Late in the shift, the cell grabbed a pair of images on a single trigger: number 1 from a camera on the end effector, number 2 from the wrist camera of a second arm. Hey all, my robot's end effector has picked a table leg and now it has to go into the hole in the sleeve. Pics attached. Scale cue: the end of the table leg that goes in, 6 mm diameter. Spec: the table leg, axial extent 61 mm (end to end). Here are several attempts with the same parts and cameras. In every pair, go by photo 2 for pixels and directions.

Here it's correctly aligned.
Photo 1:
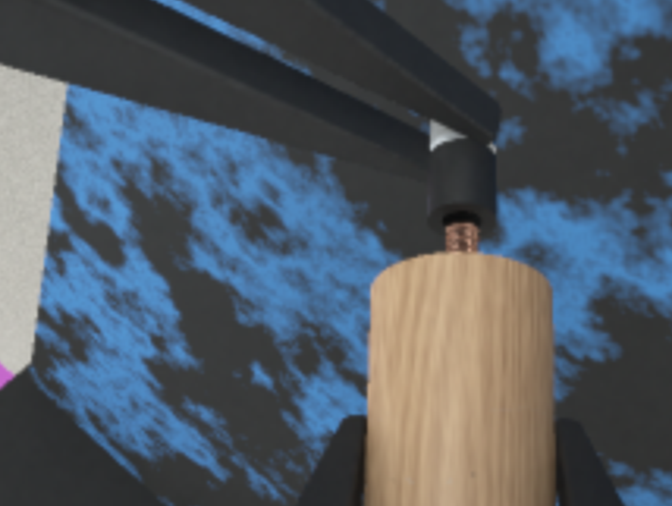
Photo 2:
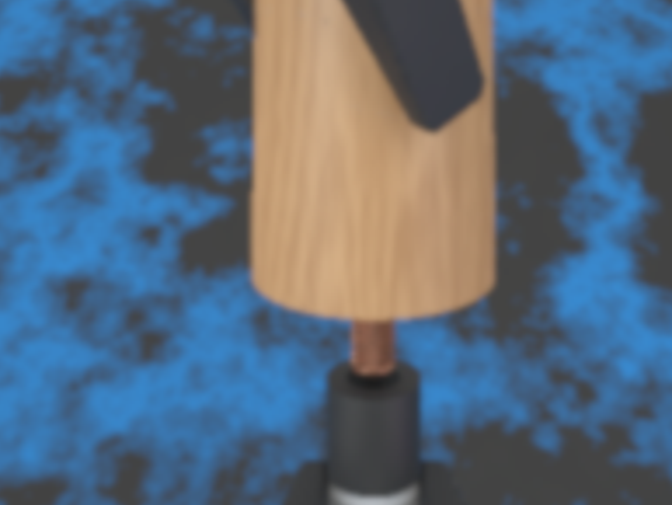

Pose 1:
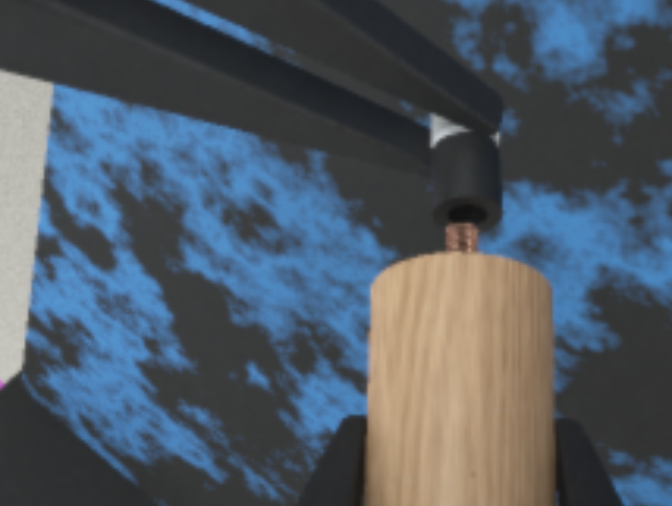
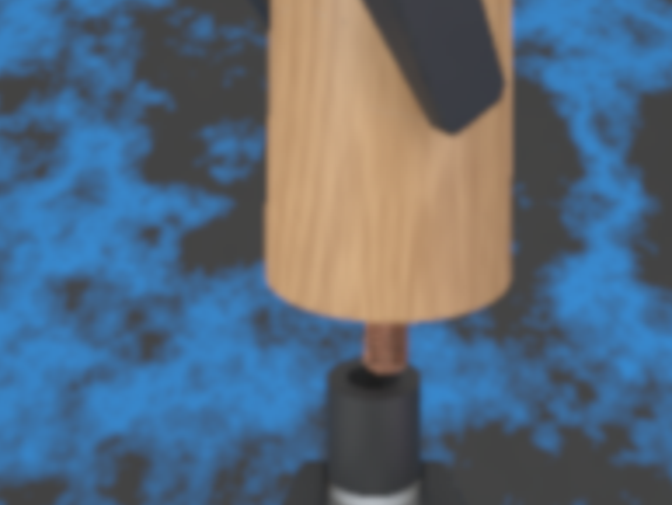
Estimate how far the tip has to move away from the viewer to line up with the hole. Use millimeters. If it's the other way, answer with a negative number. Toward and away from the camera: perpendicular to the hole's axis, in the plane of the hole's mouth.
0.3
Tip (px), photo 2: [386, 362]
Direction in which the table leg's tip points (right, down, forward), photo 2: [-0.01, 0.96, 0.27]
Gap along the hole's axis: 2.3 mm

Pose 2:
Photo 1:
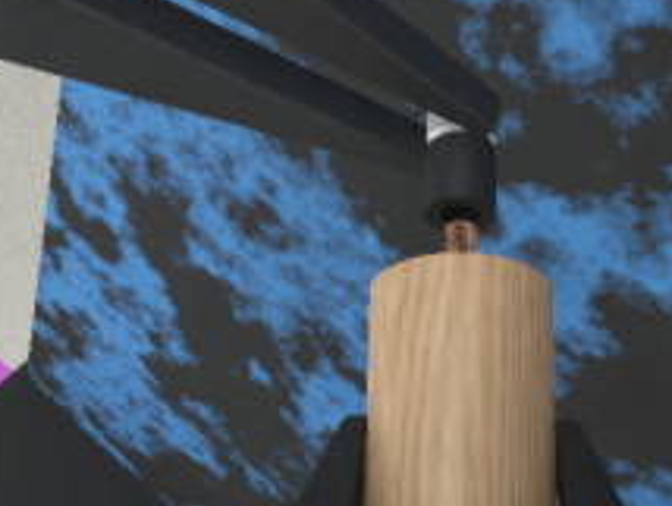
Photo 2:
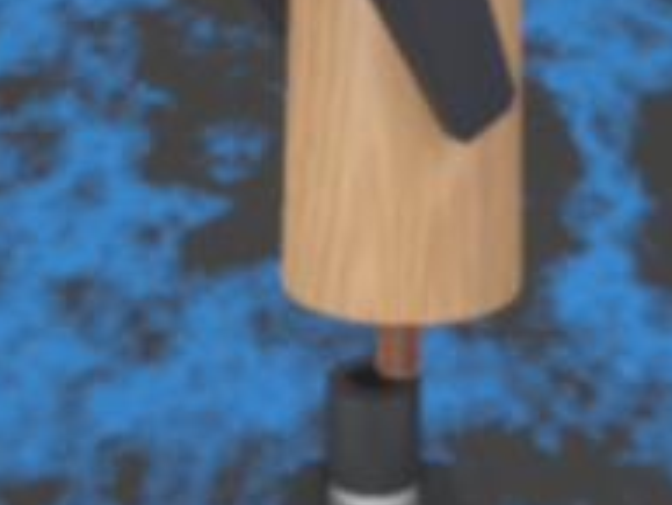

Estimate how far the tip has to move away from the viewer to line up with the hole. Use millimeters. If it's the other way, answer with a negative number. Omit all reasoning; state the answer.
-2.1
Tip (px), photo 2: [399, 368]
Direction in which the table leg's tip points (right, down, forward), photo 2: [-0.01, 0.97, 0.23]
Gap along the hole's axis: 0.2 mm

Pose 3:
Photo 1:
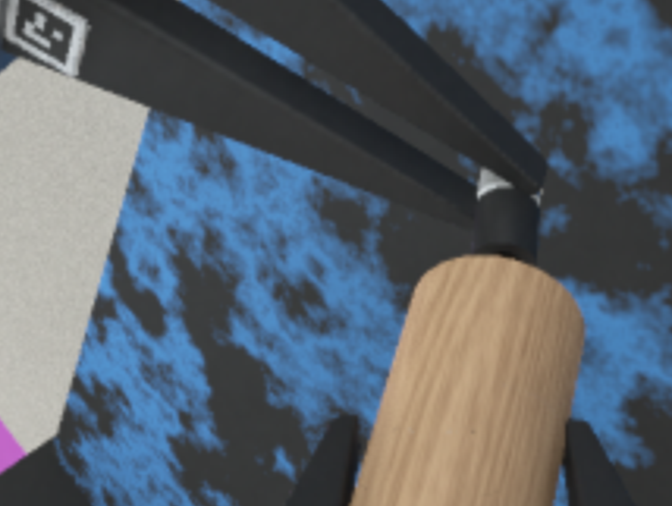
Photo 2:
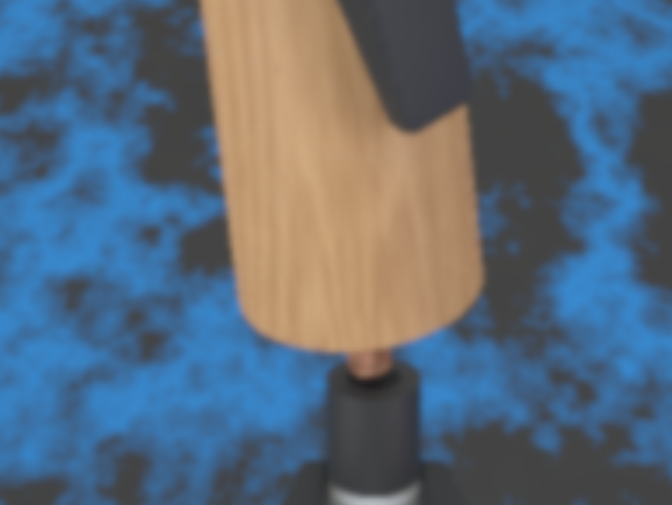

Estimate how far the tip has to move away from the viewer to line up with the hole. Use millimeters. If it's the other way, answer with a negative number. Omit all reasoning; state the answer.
-1.2
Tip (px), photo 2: [369, 363]
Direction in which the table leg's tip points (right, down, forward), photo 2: [0.09, 0.91, 0.40]
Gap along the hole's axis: 1.3 mm

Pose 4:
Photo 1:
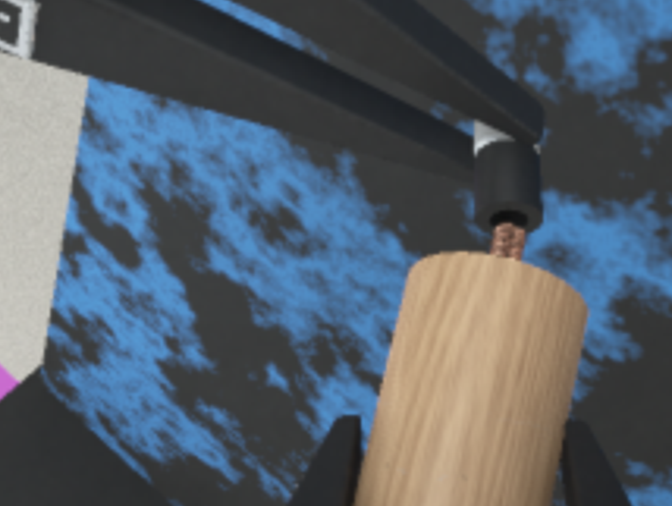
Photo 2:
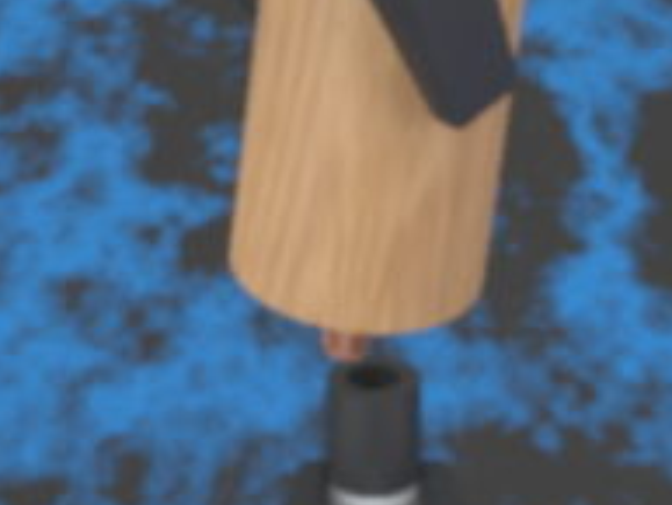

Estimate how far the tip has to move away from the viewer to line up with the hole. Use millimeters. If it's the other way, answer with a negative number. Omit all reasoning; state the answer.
1.9
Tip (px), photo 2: [345, 347]
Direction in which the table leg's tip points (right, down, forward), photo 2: [-0.12, 0.90, 0.41]
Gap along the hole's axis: 5.2 mm
